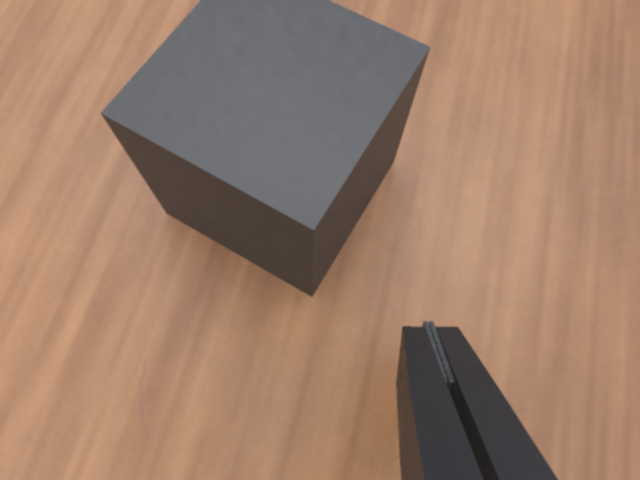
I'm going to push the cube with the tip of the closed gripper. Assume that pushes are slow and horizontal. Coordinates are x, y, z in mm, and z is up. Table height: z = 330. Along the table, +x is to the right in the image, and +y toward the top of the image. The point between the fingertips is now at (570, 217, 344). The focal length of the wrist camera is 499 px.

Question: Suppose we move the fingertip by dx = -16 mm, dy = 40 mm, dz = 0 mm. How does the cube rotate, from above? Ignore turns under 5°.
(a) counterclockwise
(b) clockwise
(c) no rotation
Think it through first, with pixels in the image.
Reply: The push goes from (424, 349) to (338, 162).
In the image, it goes mostly up.
The center of mass is at (278, 142). Projected to the push's height, it's at (280, 158).
The push's line passes right of the center of mass.
Pushing up, right of the center of mass, turns it counterclockwise.
Answer: a
